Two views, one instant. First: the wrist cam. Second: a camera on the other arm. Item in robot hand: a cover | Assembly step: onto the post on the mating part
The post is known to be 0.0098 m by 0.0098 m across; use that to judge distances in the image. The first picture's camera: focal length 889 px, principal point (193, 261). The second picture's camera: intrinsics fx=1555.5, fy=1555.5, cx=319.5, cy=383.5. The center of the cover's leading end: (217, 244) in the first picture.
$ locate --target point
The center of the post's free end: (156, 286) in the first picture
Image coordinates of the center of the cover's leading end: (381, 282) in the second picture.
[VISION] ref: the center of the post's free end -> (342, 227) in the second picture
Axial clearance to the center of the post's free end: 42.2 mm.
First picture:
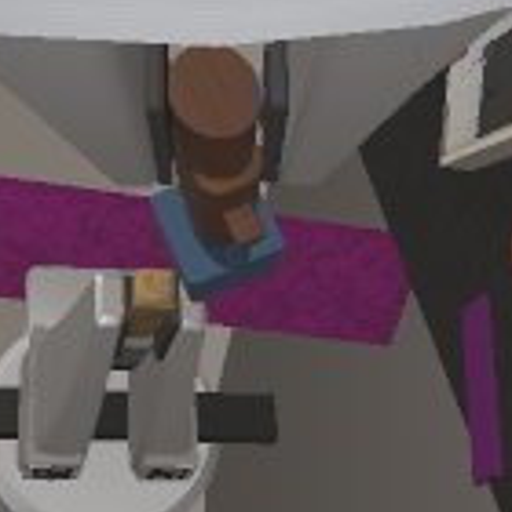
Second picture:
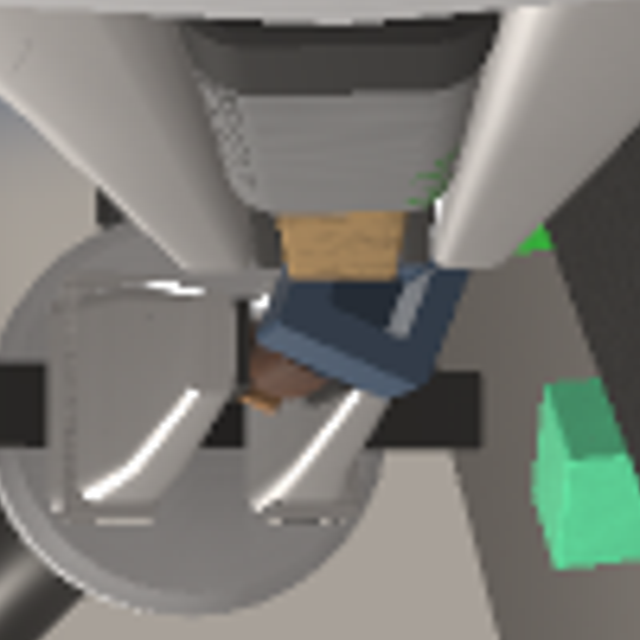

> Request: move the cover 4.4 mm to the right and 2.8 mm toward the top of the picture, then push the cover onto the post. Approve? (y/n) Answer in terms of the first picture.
No. That move goes the wrong way. Swing the cover's back end 15° to the right, pivoting on its leading end. Twist it 23° clockwise, as seen from its back end. Shift the cover 4.4 mm to the left and 2.8 mm toward the top of the picture. Then guide it straight on.
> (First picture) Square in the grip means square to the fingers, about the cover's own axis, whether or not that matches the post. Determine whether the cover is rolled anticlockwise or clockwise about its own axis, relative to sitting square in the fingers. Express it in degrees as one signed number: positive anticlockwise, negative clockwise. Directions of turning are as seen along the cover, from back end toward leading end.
23
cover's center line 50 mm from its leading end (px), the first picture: (215, 134)
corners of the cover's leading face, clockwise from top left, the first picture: (154, 221), (241, 185), (282, 268), (192, 306)
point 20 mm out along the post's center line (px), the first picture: (173, 262)
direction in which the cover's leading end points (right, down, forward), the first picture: [0.03, 0.30, 0.95]
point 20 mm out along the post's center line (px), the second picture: (343, 270)
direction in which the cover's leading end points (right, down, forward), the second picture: [0.24, -0.12, -0.96]
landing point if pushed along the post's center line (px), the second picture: (391, 195)
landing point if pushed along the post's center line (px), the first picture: (174, 298)
